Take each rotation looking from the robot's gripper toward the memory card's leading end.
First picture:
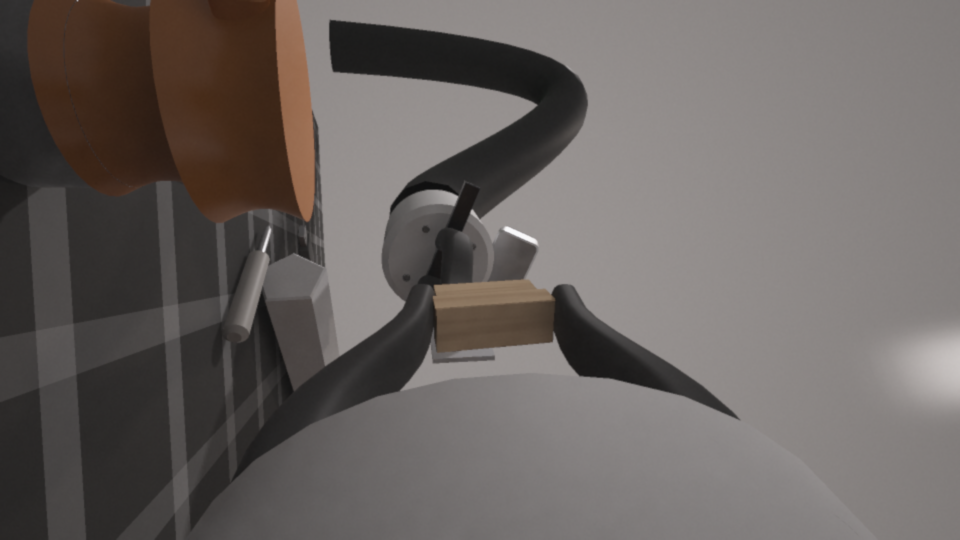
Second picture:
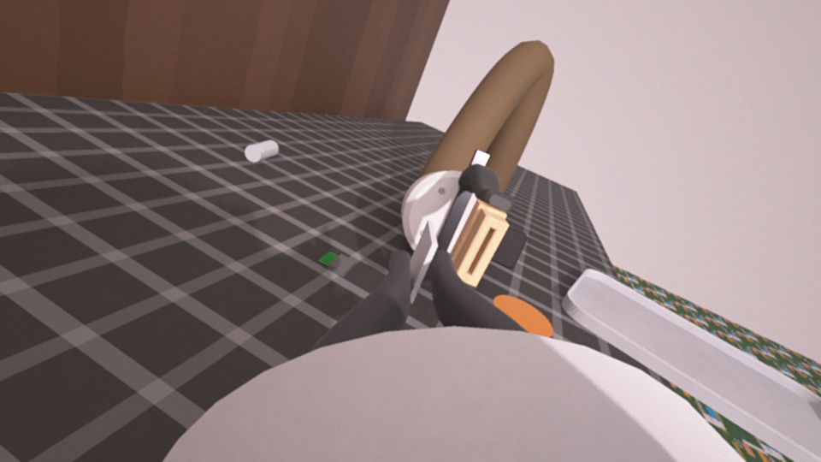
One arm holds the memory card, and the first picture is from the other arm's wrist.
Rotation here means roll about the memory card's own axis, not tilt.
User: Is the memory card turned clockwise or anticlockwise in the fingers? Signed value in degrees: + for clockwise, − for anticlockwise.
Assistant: +21.5
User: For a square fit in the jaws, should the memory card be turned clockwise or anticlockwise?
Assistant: anticlockwise
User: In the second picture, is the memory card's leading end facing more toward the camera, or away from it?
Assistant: away
